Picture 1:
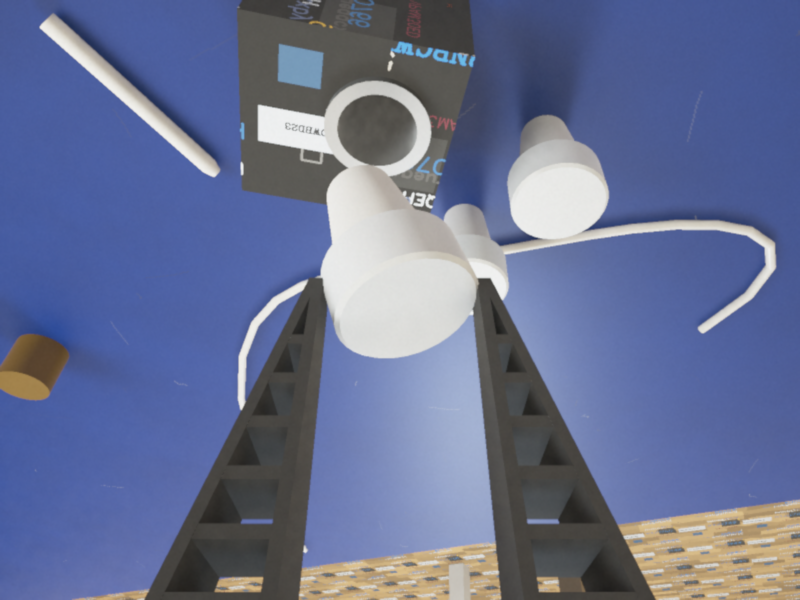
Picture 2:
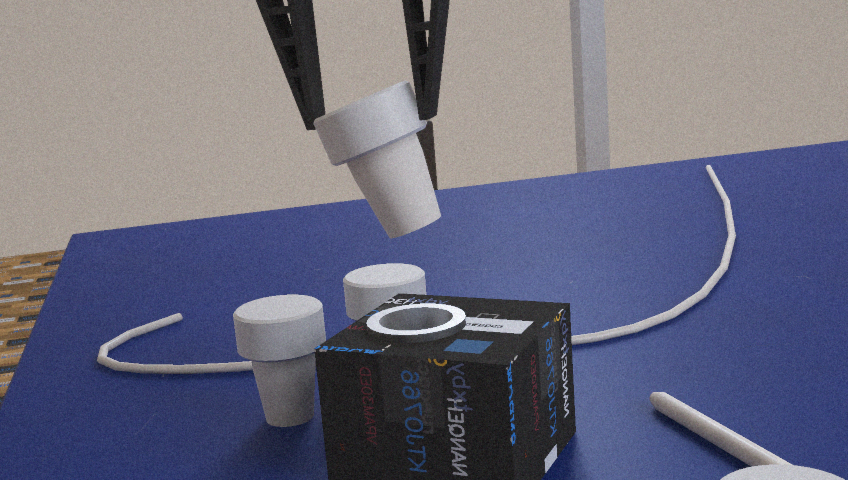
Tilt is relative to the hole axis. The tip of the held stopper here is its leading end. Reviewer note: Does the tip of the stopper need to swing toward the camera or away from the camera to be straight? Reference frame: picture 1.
The tip needs to swing 3° toward the camera.
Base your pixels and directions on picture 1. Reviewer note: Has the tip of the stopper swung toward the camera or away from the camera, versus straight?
The tip has swung 3° away from the camera.
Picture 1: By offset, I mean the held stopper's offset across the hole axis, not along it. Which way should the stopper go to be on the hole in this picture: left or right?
right
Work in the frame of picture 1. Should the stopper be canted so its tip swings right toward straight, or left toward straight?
Right
